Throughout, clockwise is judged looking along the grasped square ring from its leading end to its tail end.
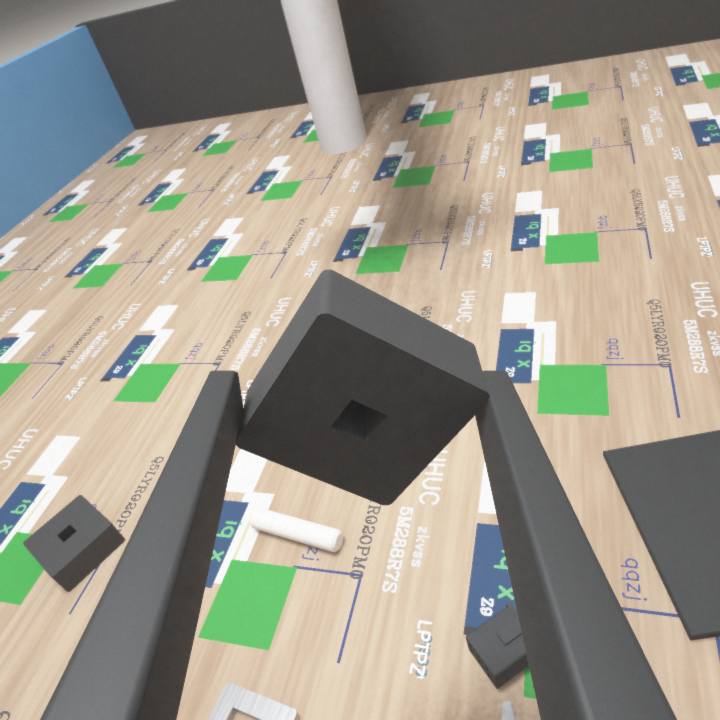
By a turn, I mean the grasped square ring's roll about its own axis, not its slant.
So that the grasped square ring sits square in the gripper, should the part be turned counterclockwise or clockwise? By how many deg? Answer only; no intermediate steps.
Clockwise, 31 degrees
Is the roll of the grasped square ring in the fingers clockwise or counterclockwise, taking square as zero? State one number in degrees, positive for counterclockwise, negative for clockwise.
+31
